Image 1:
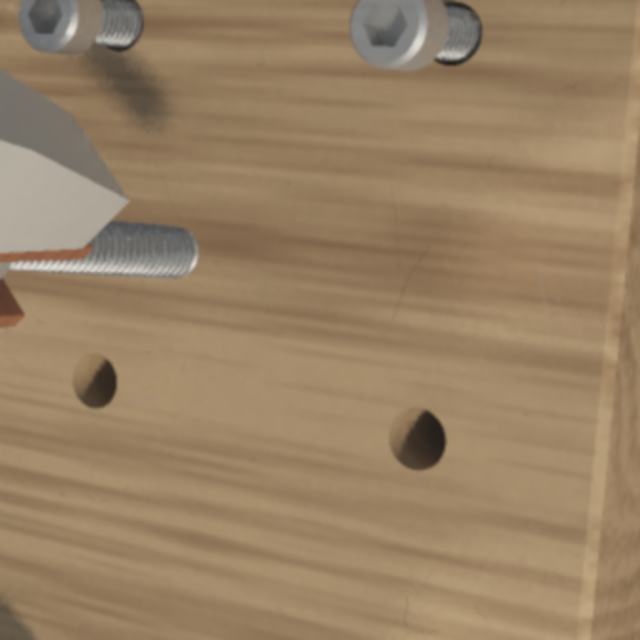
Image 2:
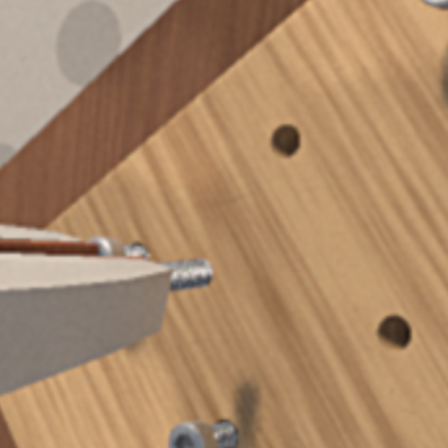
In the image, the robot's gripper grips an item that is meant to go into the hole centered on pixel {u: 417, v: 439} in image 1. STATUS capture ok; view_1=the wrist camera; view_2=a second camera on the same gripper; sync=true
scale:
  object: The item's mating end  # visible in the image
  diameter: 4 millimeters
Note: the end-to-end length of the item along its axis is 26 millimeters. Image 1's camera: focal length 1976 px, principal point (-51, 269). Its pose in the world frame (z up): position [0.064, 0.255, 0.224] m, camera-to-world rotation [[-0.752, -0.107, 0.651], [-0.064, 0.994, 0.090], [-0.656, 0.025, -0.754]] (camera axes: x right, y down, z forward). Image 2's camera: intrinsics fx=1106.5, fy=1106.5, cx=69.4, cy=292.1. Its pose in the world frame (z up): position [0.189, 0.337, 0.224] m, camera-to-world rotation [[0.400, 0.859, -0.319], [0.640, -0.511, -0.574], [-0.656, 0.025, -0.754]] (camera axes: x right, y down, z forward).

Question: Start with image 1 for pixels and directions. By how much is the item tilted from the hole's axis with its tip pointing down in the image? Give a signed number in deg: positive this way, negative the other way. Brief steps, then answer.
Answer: Tip at (178, 252)
10 mm back along its center line: (95, 246)
If it were straight, that would be at (97, 255)
The difference has a component of 8.5 px up in the image
At about 14.07 px/mm, that's 8.5 / 14.07 = 0.6 mm
Its tail end leans asin(0.6 / 10) = 3° that way, so its tip points down in the image
Final answer: 3

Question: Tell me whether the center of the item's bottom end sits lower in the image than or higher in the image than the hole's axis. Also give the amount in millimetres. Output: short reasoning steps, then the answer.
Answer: Tip at (178, 252), hole at (417, 439)
Gap along the axis ≈ 14.5 mm
Pushed straight in, it lands at (280, 249)
Its miss has a component of 202.9 px up in the image
Scale that way ≈ 12.79 px/mm
Offset = 202.9 / 12.79 = 15.9 mm
Final answer: higher, 15.9 mm

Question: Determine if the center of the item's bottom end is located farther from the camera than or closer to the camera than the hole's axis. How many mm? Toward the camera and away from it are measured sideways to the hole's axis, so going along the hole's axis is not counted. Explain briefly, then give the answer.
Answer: Image 1: tip at (178, 252), hole at (417, 439)
Image 2: tip at (201, 273), hole at (285, 141)
Let g be the gap along the axis, d the offset away from image 1's camera, and s the offset downward in image 1
s ≈ -15.9 mm
In image 1 it looks 14.2 mm out along the axis: 0.48 g + 0.87 d + 0.09 s = 14.2
In image 2 it looks 7.7 mm out along the axis: 0.51 g - 0.72 d - 0.48 s = 7.7
Solving: g = 14.3 mm, d = 10.1 mm
Final answer: farther, 10.1 mm
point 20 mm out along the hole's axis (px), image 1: (278, 465)
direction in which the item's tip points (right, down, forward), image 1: [0.67, 0.03, 0.74]
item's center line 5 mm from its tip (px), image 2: (178, 275)
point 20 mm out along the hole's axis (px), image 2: (204, 128)
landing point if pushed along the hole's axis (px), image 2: (259, 272)

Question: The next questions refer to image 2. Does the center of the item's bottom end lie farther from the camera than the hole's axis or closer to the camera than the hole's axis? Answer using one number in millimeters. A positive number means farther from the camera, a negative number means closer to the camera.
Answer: 2.6
